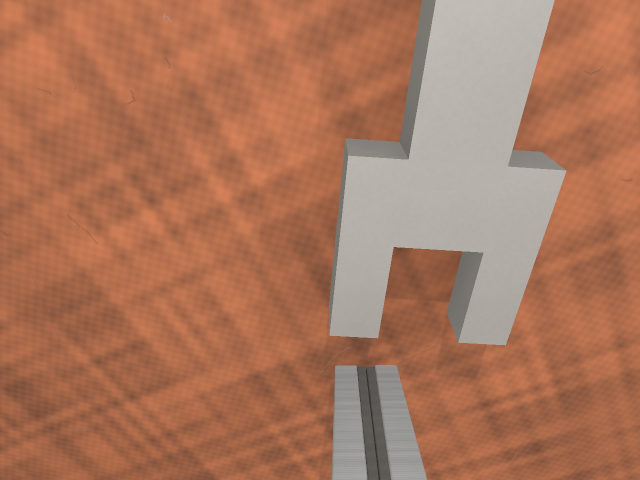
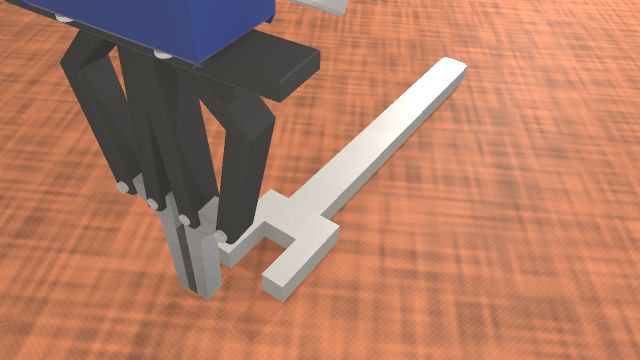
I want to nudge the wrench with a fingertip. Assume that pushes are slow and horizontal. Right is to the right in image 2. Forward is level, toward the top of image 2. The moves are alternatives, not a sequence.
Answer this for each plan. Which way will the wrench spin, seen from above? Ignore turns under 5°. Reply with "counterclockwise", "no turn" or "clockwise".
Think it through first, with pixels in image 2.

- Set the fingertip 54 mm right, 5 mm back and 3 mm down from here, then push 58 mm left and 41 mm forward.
Center of mass: (365, 154)
Path: (327, 301) to (205, 225)
Looking along the push, its line passes 93 mm left of the center of mass.
Pushing on the left turns it clockwise.
Answer: clockwise

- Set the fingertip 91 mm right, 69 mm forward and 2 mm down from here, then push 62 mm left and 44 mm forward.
Center of mass: (365, 154)
Path: (395, 184) to (283, 131)
Looking along the push, its line passes 11 mm left of the center of mass.
Pushing on the left turns it clockwise.
Answer: clockwise

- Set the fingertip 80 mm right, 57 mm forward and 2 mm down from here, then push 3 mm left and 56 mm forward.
Center of mass: (365, 154)
Path: (376, 199) to (363, 133)
Looking along the push, its line passes 1 mm right of the center of mass.
That leaves almost no lever to turn it.
Answer: no turn

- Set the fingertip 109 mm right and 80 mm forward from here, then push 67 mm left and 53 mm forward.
Center of mass: (365, 154)
Path: (424, 168) to (304, 109)
Looking along the push, its line passes 10 mm right of the center of mass.
Pushing on the right turns it counterclockwise.
Answer: counterclockwise

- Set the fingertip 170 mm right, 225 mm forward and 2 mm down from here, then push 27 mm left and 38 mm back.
Center of mass: (365, 154)
Path: (474, 48) to (449, 73)
The line of the push goes through the center of mass.
That leaves almost no lever to turn it.
Answer: no turn
